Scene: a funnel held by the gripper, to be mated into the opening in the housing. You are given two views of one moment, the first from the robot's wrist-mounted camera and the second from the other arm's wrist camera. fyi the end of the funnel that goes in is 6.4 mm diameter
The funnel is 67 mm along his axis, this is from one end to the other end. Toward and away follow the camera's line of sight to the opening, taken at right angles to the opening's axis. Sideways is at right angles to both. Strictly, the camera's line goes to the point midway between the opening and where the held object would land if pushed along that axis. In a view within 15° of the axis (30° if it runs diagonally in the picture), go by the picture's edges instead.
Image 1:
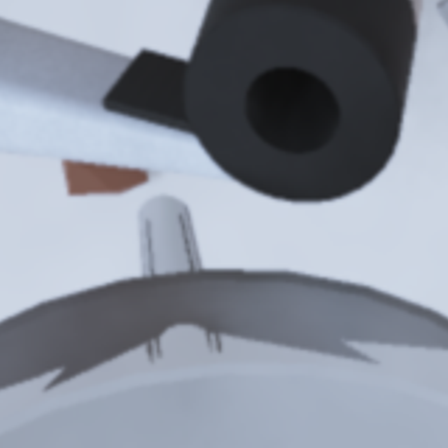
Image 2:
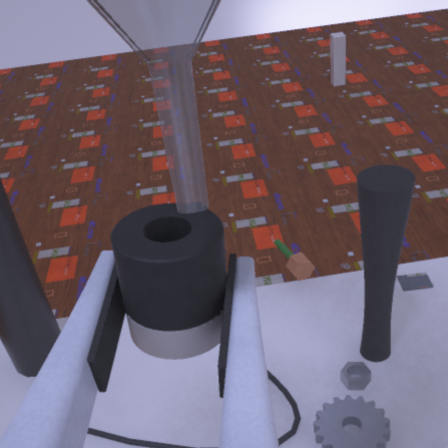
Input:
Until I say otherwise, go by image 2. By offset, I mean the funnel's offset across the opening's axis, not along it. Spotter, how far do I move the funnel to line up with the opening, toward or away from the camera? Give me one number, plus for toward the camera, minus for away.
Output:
-12.1 mm

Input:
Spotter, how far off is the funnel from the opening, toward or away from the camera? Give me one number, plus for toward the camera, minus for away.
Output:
+12.1 mm

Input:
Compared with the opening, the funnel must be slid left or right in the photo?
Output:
Left

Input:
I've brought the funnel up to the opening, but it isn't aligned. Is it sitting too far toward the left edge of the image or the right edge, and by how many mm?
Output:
The right edge, 5.0 mm

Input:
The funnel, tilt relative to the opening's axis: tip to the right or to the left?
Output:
Right

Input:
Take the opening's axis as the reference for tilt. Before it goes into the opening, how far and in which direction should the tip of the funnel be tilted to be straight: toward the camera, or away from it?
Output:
16° away from the camera
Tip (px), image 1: (164, 218)
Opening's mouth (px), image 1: (292, 111)
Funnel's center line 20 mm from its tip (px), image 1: (182, 332)
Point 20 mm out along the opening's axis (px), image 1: (261, 229)
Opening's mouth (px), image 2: (167, 229)
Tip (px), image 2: (193, 209)
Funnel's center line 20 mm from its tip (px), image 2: (172, 80)
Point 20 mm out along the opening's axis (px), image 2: (153, 128)
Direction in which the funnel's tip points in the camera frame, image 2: [0.11, 0.92, 0.38]
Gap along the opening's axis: 10.4 mm
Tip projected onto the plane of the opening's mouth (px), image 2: (198, 261)
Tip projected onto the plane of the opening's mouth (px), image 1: (184, 159)

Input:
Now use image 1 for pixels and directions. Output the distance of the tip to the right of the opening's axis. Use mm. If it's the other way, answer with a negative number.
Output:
-8.8
